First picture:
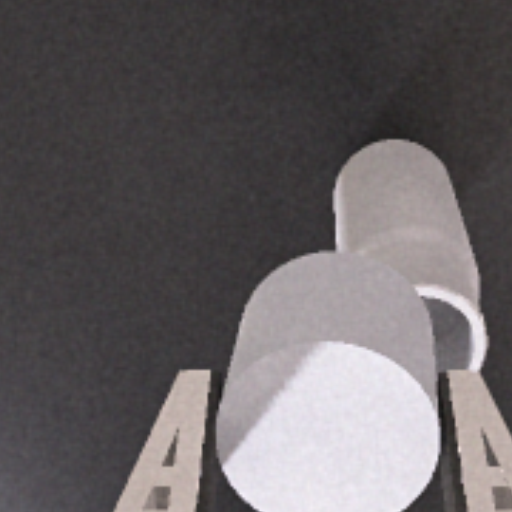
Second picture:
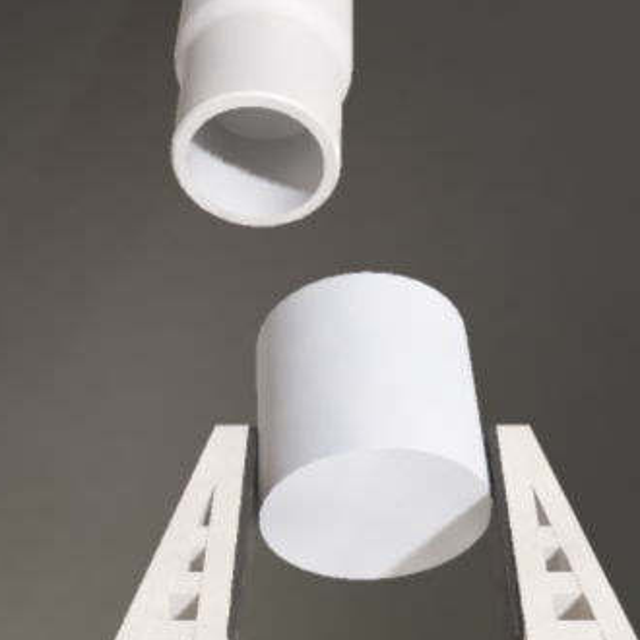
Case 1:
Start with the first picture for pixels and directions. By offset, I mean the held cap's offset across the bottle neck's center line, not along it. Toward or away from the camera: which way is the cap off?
Toward the camera
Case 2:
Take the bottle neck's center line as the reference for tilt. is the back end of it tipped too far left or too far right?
left
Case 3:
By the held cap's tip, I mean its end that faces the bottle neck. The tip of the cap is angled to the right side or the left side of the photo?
It is angled to the right side.
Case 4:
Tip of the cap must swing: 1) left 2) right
1
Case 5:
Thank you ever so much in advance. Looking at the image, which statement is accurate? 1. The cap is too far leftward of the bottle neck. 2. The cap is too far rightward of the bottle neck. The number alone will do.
1
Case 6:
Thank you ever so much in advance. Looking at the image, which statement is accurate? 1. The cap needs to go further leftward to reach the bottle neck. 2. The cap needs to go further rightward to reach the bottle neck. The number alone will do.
2
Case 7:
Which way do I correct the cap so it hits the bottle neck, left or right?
right
